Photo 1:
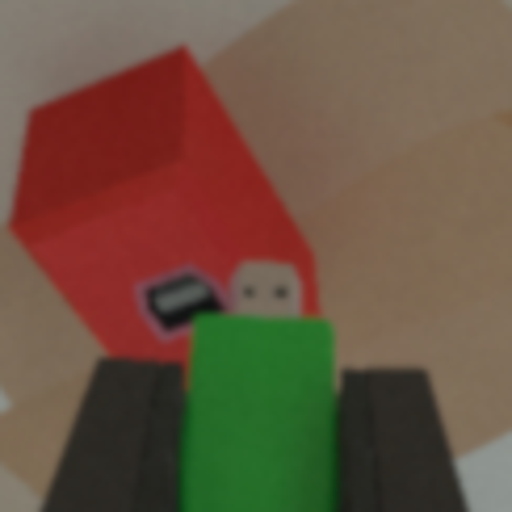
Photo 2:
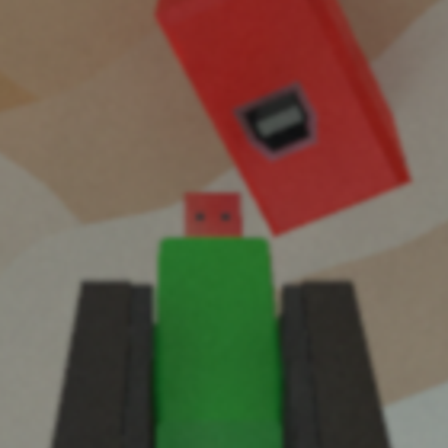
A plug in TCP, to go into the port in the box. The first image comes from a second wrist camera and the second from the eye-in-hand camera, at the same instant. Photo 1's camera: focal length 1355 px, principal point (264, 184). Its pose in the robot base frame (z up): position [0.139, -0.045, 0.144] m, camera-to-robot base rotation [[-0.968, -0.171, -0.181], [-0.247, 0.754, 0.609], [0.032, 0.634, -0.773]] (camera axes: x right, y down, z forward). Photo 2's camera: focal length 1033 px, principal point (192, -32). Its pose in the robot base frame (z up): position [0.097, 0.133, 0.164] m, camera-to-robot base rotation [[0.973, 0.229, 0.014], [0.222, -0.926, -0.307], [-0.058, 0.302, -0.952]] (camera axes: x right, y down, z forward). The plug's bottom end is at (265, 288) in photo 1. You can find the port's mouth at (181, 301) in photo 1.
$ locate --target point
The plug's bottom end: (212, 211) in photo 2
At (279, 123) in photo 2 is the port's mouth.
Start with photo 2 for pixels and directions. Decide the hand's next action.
Swing the plug's tail end 3 degrees left and 7 degrees towards the camera, pivoting on its tip. Roll it 27 degrees counterclockwise, as seen from its tail end. Shift the plug 9.6 mm right and 10.0 mm towards the camera. Then push it straight in.
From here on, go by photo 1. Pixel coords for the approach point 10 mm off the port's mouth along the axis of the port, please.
(180, 362)
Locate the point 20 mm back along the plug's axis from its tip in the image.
(260, 407)
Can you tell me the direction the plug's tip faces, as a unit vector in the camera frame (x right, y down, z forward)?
[0.02, -0.53, 0.85]
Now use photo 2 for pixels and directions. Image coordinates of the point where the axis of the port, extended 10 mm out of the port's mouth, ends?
(281, 156)
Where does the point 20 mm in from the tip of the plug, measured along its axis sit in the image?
(214, 312)
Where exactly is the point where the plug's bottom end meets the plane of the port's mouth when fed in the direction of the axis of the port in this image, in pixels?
(214, 182)
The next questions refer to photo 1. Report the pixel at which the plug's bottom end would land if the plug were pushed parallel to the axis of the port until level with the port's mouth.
(262, 239)
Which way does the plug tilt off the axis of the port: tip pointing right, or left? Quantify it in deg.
3 degrees right
